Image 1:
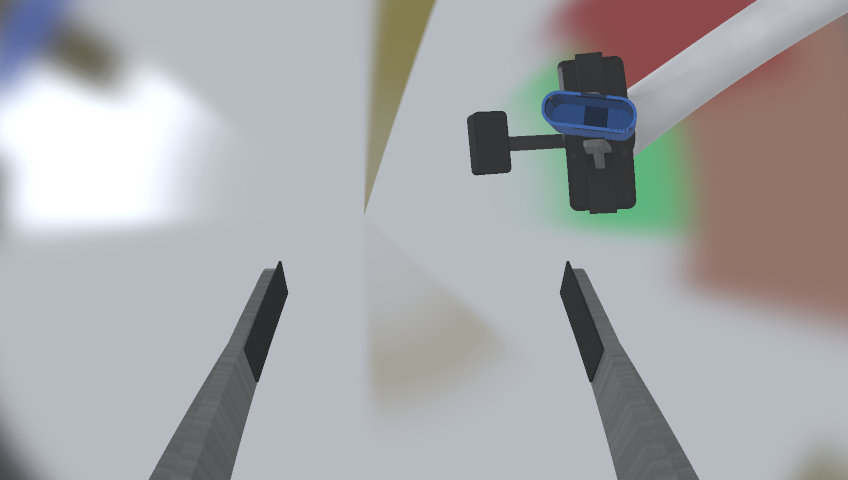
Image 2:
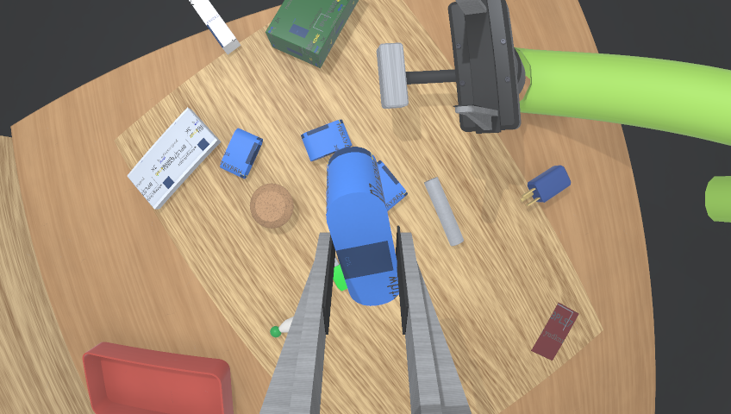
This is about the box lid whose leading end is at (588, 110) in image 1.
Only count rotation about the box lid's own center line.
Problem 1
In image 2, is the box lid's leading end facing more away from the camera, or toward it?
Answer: away
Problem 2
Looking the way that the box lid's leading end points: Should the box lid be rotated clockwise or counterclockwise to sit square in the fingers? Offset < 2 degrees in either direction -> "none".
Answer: clockwise
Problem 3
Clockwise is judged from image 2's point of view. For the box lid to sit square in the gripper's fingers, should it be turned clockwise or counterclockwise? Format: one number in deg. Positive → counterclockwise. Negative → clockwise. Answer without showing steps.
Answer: -11
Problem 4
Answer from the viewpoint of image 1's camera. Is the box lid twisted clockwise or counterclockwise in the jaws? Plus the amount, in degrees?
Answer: 11 degrees clockwise
